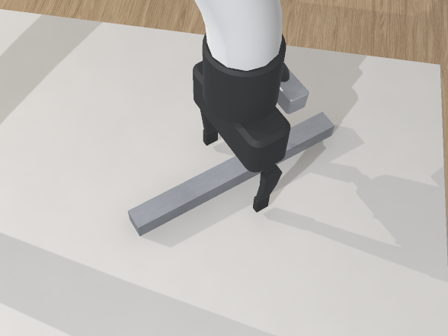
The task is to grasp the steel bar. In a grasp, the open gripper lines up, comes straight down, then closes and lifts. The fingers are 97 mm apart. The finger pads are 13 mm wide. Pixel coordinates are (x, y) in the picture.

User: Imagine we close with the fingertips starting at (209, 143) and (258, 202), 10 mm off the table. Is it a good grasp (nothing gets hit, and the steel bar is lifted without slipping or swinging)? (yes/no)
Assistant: yes
